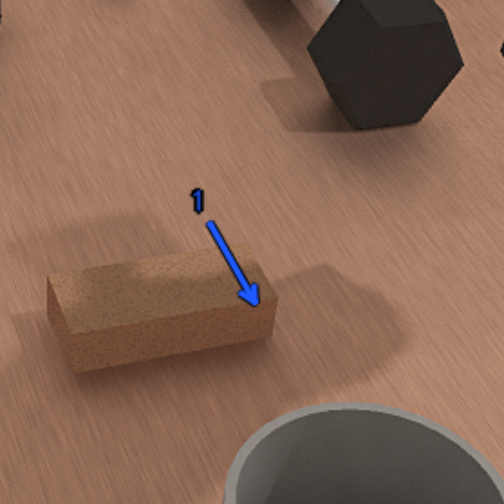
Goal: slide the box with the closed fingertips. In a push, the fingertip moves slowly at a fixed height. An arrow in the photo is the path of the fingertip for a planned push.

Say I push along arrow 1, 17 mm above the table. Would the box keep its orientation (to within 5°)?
No.
